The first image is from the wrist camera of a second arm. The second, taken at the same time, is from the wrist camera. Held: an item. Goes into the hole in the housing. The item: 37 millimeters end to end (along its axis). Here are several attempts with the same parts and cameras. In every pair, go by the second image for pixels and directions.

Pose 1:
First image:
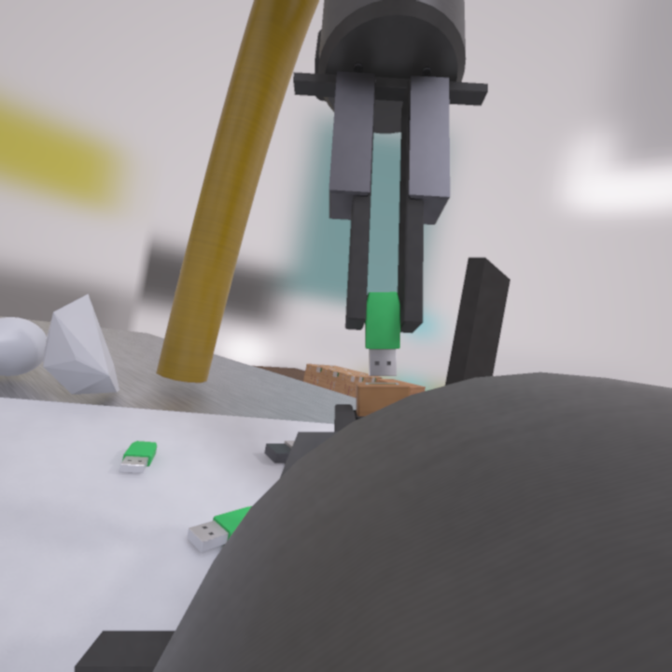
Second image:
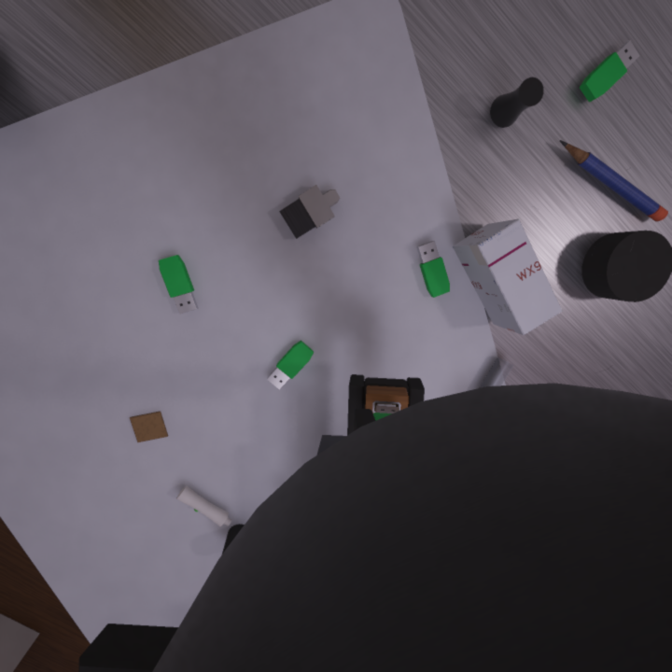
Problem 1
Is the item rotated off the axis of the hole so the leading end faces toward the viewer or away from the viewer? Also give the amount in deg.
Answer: 0 degrees

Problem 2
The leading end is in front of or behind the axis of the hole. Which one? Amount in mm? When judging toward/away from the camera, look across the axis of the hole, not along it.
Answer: 0 mm

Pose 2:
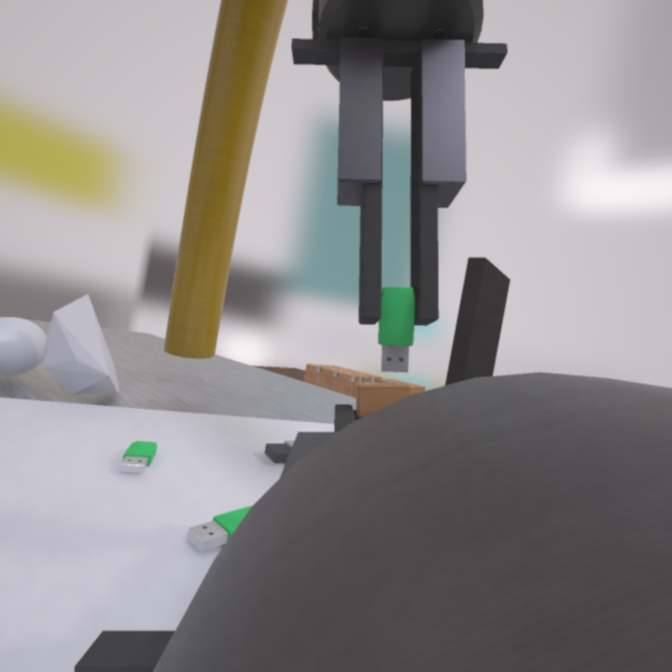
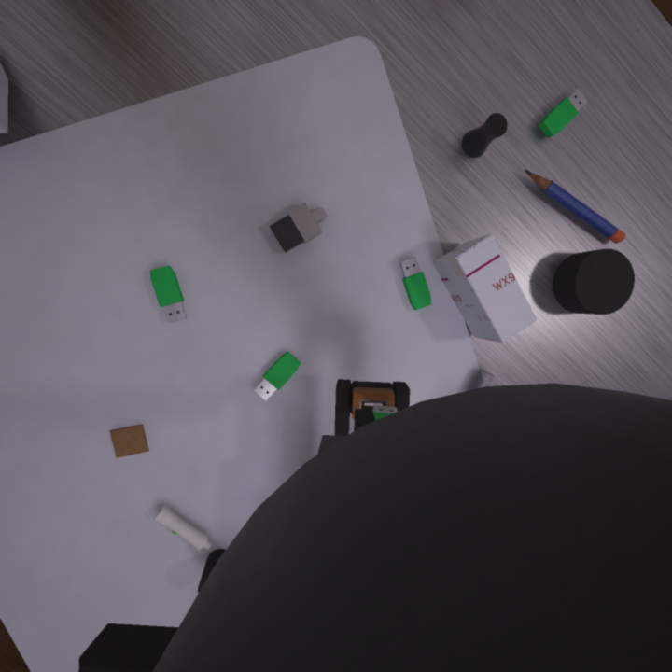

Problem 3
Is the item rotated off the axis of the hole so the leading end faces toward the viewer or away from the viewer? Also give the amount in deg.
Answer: Toward, 7 degrees

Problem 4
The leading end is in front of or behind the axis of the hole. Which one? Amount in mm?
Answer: Behind, 1 mm

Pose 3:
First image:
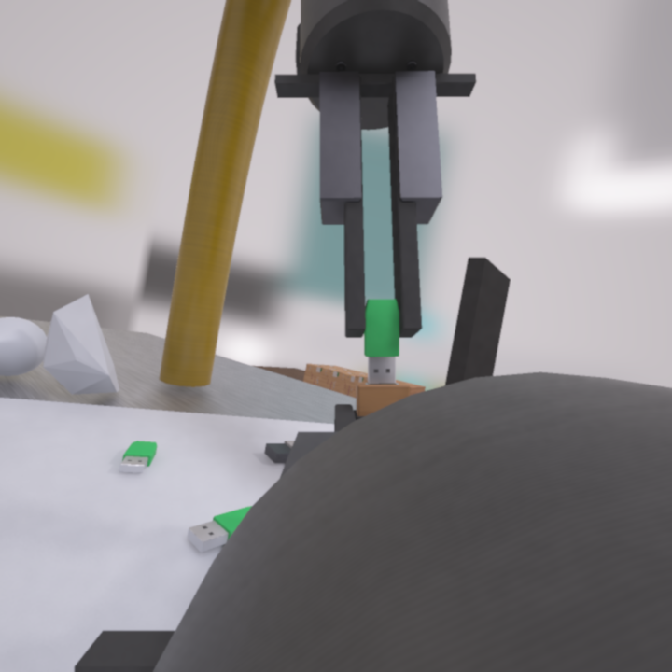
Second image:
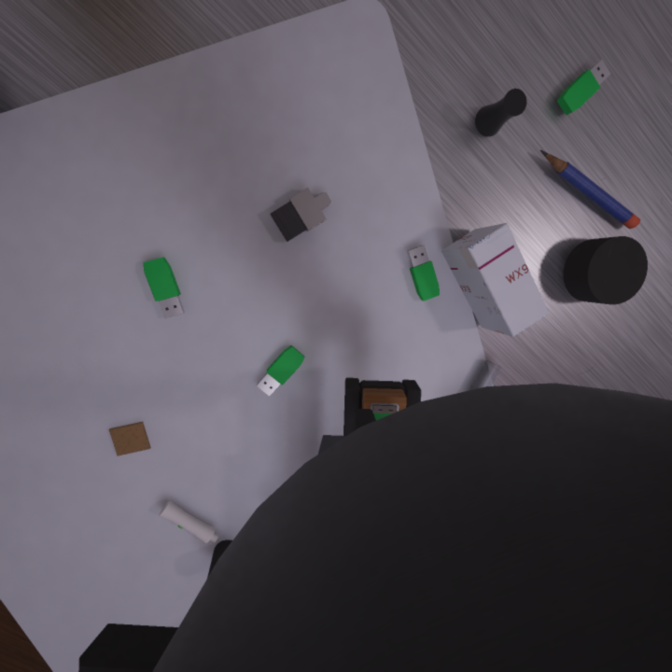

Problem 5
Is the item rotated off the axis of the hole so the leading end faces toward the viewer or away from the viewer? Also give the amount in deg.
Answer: Toward, 2 degrees

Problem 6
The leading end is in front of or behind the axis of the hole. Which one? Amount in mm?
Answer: 0 mm

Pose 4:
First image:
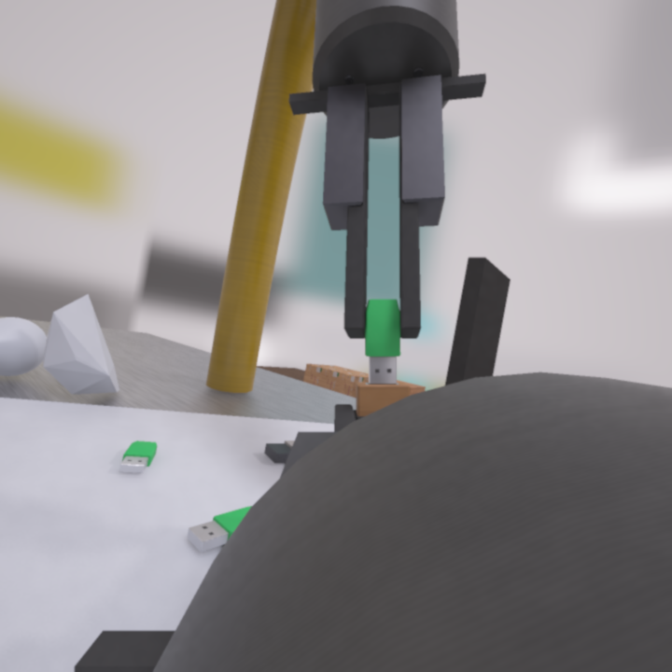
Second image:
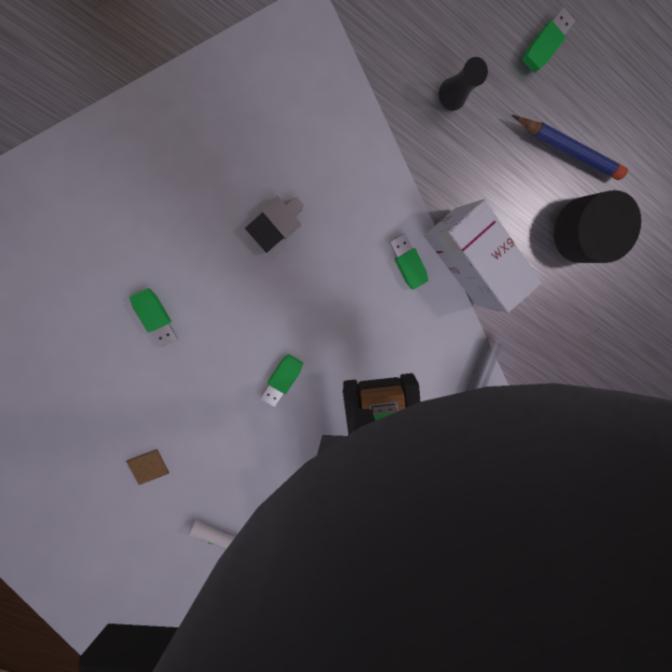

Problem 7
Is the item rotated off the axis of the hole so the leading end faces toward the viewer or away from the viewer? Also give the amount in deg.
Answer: 0 degrees

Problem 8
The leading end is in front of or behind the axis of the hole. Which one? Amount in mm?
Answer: 0 mm

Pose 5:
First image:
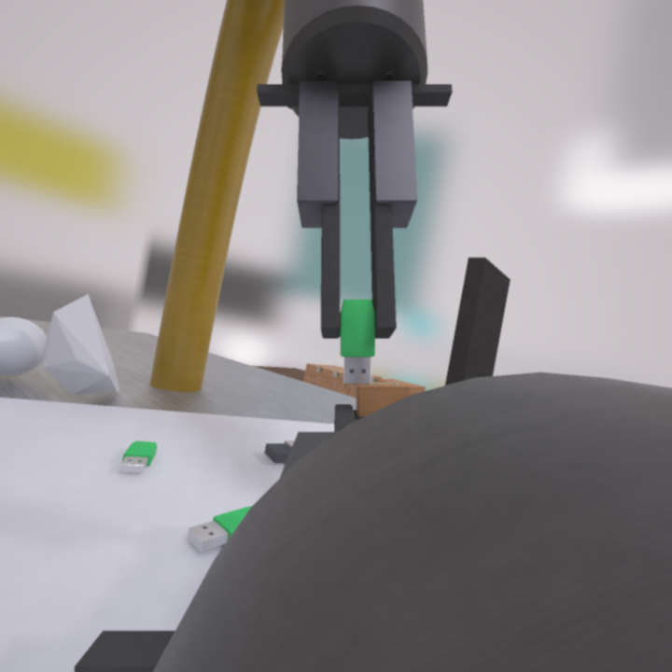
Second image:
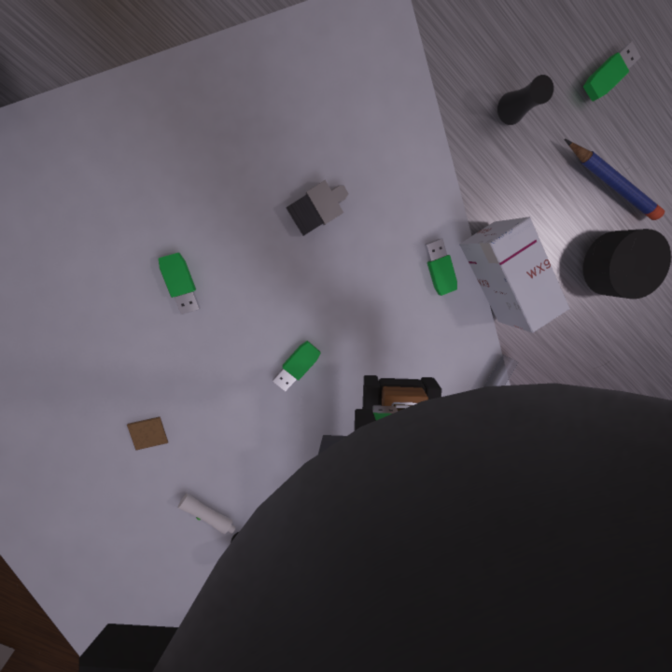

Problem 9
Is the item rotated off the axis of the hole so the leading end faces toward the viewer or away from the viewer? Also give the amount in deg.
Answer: 0 degrees

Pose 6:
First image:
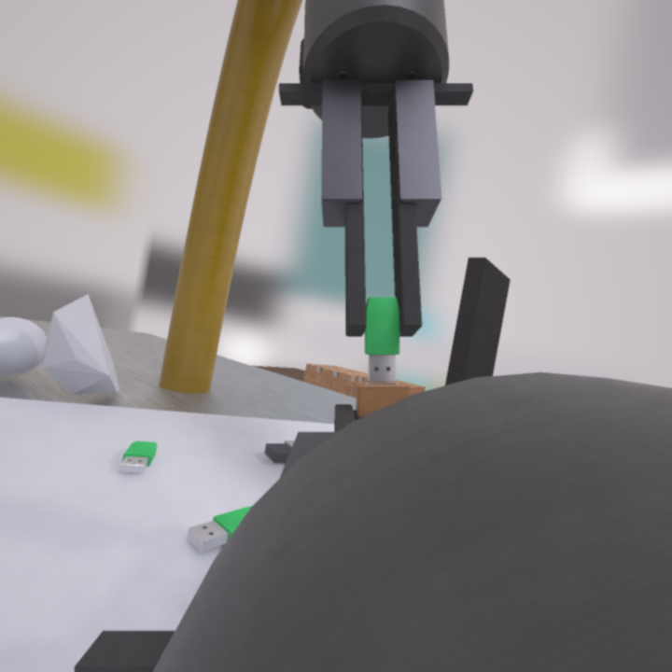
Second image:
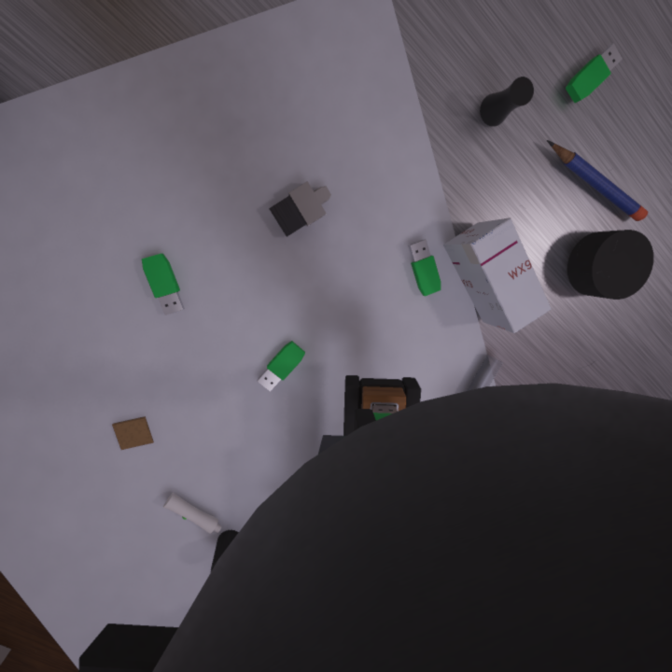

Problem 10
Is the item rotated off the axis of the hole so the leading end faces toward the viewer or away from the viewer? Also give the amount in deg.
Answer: 0 degrees

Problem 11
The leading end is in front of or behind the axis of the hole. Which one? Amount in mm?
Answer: 0 mm
